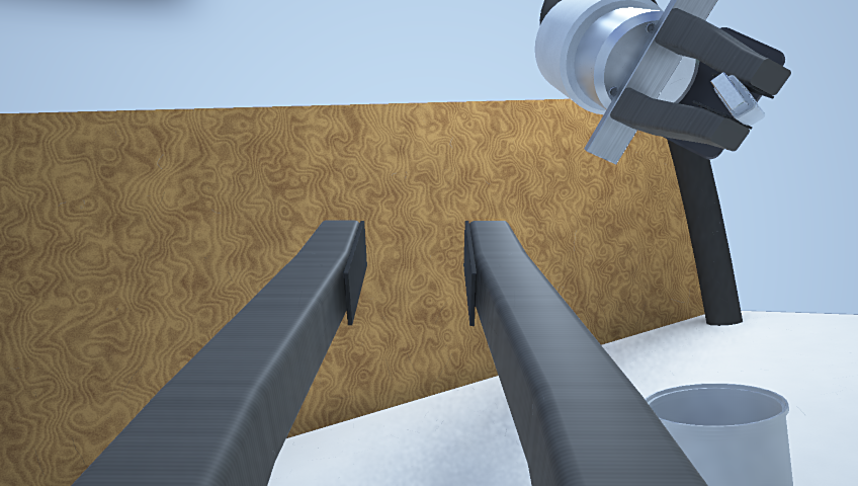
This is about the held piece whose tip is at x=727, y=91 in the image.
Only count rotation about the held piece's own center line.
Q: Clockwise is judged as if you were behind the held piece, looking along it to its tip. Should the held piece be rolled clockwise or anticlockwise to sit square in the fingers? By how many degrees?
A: 26 degrees clockwise

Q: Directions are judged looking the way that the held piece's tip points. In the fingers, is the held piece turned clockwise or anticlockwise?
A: anticlockwise

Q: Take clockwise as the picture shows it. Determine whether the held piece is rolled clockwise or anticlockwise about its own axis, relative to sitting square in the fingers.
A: clockwise
